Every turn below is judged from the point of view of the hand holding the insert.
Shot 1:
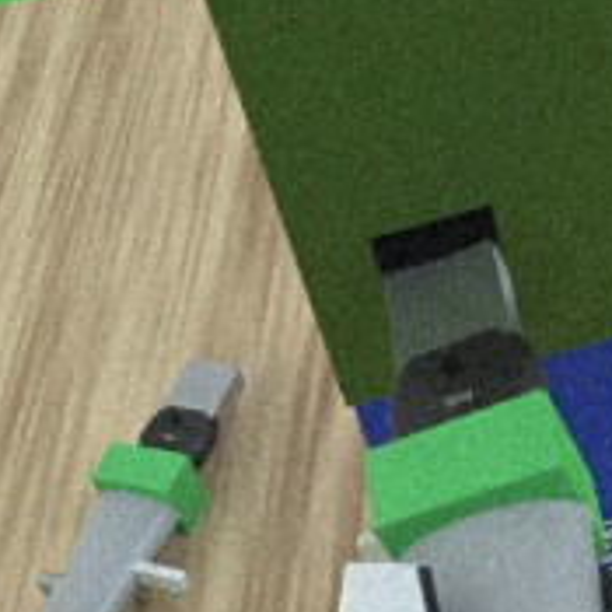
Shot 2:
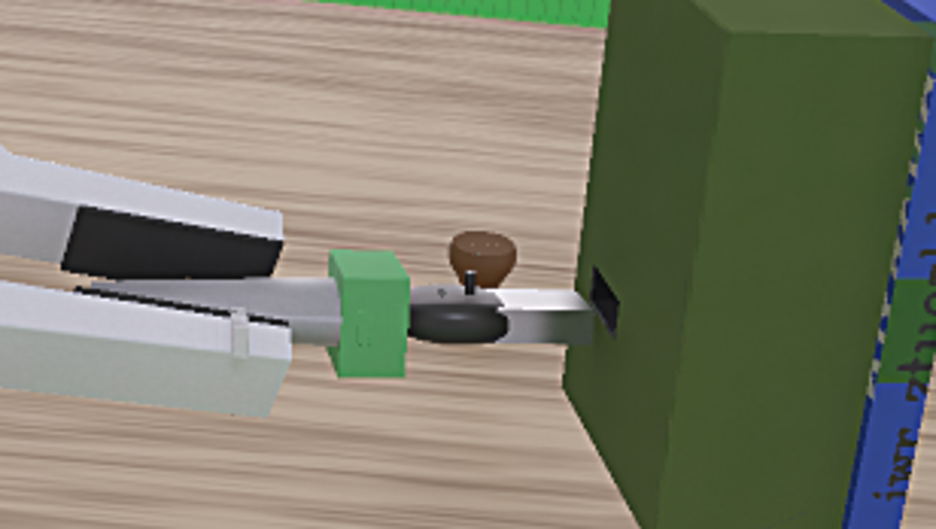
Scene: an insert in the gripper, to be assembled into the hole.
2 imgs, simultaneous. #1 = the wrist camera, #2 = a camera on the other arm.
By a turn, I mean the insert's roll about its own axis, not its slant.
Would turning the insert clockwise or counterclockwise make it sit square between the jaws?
clockwise
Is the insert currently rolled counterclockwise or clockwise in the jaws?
counterclockwise
